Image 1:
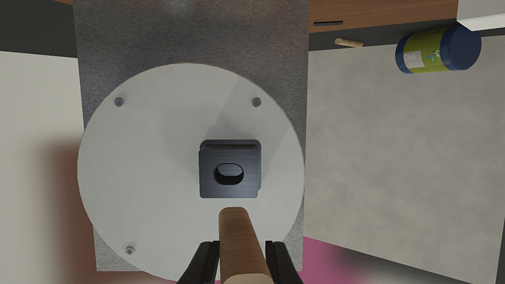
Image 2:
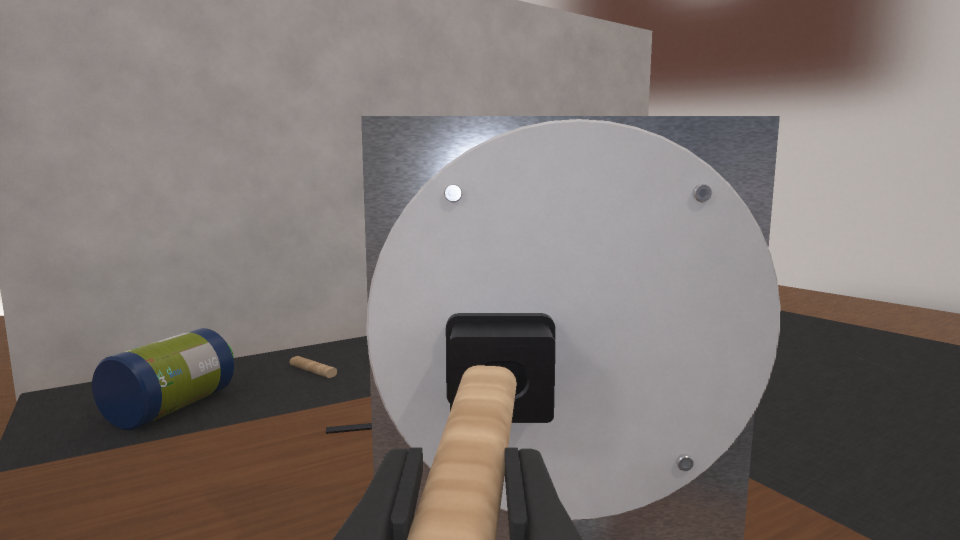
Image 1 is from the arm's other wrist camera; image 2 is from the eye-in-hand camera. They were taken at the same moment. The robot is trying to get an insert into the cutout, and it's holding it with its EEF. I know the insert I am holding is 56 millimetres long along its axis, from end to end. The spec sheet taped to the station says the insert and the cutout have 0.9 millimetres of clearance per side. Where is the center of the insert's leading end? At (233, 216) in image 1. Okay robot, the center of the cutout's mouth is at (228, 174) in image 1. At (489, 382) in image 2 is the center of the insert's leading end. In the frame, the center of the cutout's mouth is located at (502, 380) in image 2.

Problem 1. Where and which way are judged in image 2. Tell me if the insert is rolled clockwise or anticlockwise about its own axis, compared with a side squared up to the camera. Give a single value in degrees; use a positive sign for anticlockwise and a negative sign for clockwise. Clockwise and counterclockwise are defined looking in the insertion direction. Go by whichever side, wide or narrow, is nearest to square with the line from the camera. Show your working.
Across its leading end, its midline runs from (462, 381) to (516, 383)
Square to the camera, that would run from (462, 375) to (515, 389)
So it's rolled about 12° anticlockwise
=> 12
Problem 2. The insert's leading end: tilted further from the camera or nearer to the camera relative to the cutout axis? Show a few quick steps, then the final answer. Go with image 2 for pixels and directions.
Leading end at (489, 382)
30 mm back along its center line: (469, 463)
If it were straight, that would be at (491, 447)
The difference has a component of 15.6 px further from the camera
At about 5.48 px/mm, that's 15.6 / 5.48 = 2.8 mm
Its tail end leans asin(2.8 / 30) = 5° that way, so its leading end points nearer to the camera
=> Nearer
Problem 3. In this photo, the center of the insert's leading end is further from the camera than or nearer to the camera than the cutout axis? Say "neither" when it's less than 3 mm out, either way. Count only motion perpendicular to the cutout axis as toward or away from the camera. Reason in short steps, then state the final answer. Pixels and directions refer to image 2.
Image 2: leading end at (489, 382), cutout at (502, 380)
Image 1: leading end at (233, 216), cutout at (228, 174)
Let g be the gap along the axis, d the offset away from image 2's camera, and s the offset to the right in image 2
s ≈ -3.3 mm
In image 2 it looks 0.1 mm out along the axis: 0.36 g + 0.93 d + 0.03 s = 0.1
In image 1 it looks 16.0 mm out along the axis: 0.28 g - 0.9 d + 0.34 s = 16.0
Solving: g = 27.6 mm, d = -10.5 mm
=> Nearer
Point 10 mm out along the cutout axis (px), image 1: (226, 179)
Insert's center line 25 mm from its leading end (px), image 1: (238, 239)
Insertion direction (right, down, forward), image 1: [0.00, -0.16, 0.99]
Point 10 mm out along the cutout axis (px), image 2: (503, 394)
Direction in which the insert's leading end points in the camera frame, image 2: [0.12, -0.26, 0.96]
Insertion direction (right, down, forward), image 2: [0.00, -0.16, 0.99]
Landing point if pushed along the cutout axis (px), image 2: (487, 344)
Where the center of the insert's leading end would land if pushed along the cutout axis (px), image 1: (236, 193)
